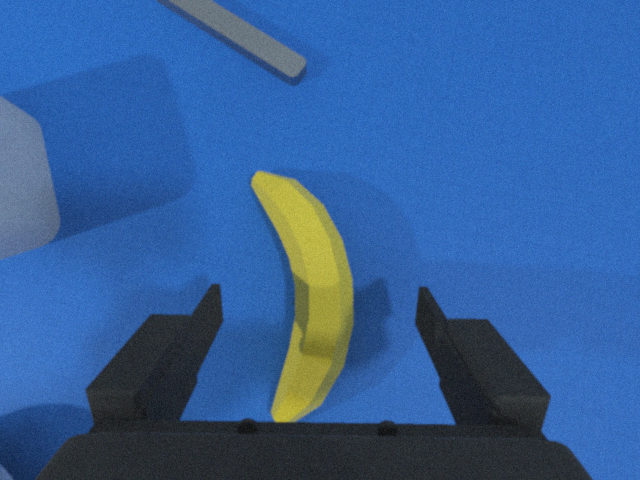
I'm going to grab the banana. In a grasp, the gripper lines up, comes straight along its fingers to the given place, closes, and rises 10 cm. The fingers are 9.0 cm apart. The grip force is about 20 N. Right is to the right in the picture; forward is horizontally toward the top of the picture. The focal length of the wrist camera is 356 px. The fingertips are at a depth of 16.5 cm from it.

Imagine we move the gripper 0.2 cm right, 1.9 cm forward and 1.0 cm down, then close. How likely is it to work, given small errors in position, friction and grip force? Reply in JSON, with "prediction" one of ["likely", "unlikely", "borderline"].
{"prediction": "borderline"}
